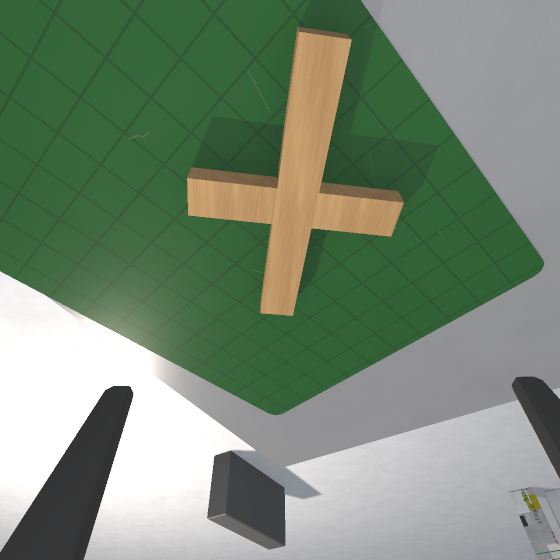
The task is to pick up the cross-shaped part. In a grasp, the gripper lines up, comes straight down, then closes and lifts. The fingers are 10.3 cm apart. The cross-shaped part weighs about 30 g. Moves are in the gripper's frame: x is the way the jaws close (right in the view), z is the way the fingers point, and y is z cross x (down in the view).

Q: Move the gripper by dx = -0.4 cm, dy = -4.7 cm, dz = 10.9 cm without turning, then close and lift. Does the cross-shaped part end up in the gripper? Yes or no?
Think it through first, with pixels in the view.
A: Open fingertips: [166, 90] and [421, 83]
Their height above the table: 0.4 cm
Way in: clear.
The fingers overlap it by 0.7 cm from their tips.
Width at the pads: 1.9 cm
Once gripped, the pads press on it head-on.
Weight: about 30 g
Center of mass: [294, 203], 5.2 cm horizontally from the middle of where it's gripped
The pads can hold that.
Answer: Yes

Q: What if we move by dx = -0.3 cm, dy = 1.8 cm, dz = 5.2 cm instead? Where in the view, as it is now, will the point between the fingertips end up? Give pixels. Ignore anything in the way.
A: [299, 302]

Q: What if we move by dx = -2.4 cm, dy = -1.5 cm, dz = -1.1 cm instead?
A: [220, 392]

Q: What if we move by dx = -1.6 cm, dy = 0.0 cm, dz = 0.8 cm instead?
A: [262, 362]
